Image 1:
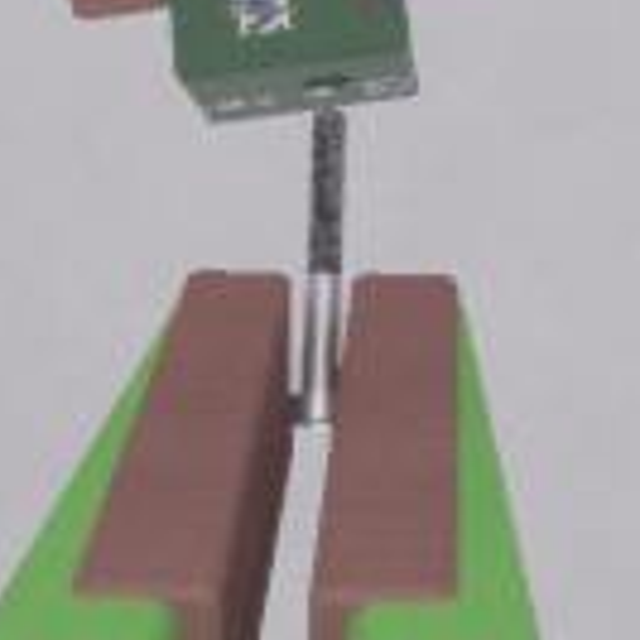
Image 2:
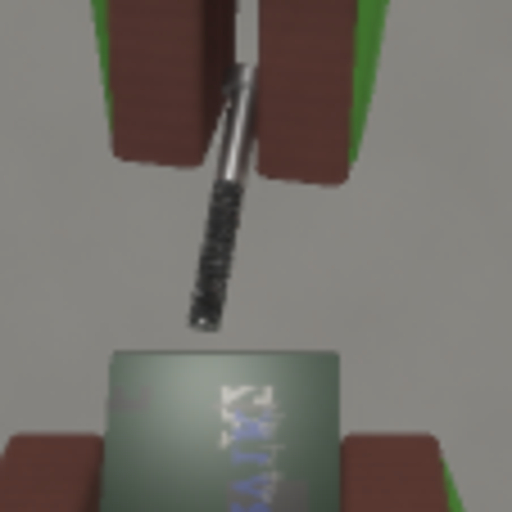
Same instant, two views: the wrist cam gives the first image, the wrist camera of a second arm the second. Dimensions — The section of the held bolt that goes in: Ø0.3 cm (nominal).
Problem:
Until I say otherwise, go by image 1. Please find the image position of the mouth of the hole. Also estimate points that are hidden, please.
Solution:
(327, 82)

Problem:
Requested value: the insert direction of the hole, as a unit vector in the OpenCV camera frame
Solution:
[-0.13, -0.92, 0.36]

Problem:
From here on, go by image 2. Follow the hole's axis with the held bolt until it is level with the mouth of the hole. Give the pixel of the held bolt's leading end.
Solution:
(201, 365)

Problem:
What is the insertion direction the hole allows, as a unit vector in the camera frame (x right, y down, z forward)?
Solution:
[0.01, 0.90, -0.44]

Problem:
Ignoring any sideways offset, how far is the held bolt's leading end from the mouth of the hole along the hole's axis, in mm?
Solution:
3 mm

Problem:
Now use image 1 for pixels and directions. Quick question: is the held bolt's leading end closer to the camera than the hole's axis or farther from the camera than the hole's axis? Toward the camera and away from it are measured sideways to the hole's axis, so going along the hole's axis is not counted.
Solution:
Closer

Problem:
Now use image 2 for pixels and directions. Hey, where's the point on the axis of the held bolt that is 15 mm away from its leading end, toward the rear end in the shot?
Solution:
(233, 165)

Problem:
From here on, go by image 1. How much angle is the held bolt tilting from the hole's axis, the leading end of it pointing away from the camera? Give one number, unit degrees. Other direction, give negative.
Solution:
+3.4

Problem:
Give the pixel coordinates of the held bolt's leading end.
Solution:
(330, 114)

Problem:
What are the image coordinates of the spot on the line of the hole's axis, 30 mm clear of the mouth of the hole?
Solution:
(370, 461)

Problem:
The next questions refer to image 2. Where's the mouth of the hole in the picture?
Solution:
(206, 375)

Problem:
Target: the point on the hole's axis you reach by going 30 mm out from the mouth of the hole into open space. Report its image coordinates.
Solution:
(218, 68)

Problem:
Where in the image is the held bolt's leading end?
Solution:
(203, 327)

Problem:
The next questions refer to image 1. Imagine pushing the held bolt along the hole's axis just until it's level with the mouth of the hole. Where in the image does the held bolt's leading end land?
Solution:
(325, 73)

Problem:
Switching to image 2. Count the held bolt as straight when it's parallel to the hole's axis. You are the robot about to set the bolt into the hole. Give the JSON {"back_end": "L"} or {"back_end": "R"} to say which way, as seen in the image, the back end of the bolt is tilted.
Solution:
{"back_end": "R"}

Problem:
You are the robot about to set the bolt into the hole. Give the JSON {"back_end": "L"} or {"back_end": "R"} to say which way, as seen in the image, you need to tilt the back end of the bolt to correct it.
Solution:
{"back_end": "L"}
